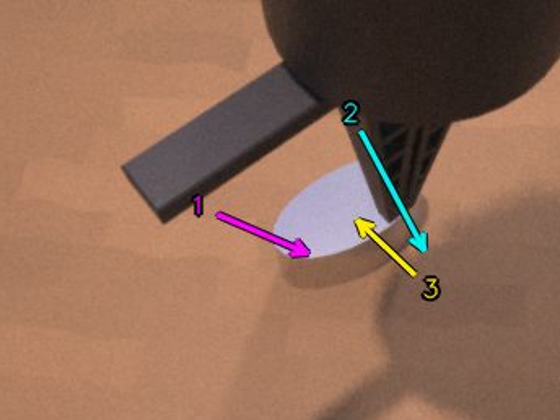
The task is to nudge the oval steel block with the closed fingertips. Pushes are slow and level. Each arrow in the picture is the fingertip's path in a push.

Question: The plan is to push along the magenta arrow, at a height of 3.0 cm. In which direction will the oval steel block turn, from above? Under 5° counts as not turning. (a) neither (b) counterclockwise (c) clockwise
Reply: b
